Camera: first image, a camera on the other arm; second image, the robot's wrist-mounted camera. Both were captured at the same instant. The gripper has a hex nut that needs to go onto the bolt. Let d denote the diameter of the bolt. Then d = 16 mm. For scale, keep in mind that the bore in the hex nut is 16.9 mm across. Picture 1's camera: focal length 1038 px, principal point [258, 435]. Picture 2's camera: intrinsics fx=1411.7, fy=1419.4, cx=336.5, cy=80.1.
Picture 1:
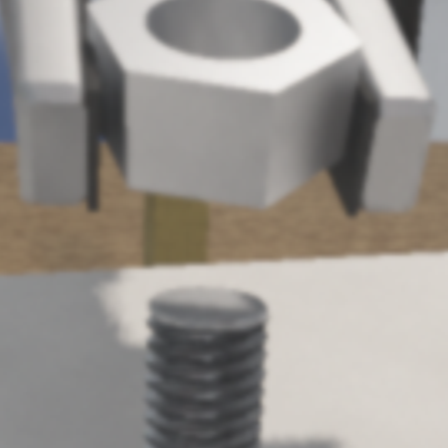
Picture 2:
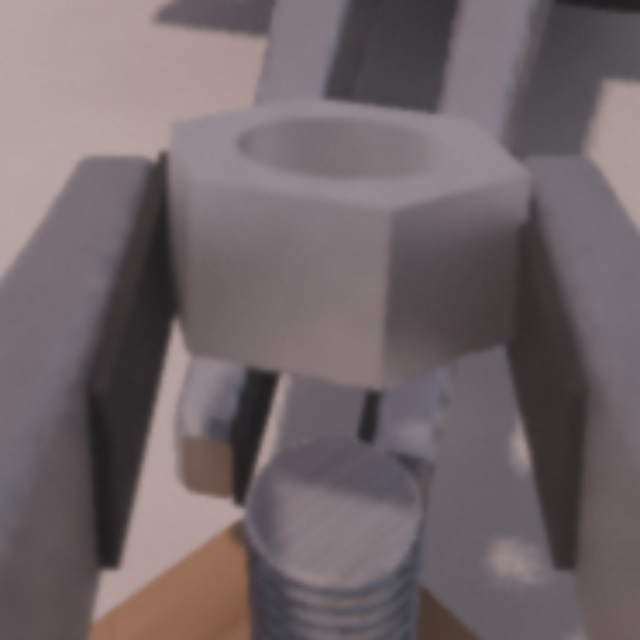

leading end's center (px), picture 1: [218, 139]
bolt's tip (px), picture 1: [208, 302]
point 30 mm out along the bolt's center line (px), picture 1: [218, 48]
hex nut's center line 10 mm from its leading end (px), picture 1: [222, 56]
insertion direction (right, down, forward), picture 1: [-0.06, 0.91, 0.41]
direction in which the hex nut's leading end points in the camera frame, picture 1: [-0.07, 0.69, 0.72]
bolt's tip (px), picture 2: [333, 503]
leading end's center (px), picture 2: [334, 309]
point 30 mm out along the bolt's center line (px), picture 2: [333, 244]
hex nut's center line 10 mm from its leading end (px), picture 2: [341, 190]
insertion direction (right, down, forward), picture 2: [0.00, 0.81, 0.58]
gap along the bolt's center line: 20.4 mm
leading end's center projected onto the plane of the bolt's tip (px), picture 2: [334, 476]
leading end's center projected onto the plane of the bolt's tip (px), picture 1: [211, 309]
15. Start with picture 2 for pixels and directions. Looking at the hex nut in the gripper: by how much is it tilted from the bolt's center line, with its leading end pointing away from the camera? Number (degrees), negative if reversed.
-22
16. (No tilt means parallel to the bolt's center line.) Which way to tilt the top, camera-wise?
Toward the camera.
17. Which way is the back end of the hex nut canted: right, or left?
It's canted right.
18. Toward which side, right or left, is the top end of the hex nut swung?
right
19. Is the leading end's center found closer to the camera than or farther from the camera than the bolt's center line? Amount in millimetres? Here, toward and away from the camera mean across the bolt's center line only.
2.9 mm farther
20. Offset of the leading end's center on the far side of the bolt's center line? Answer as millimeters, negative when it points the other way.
2.9
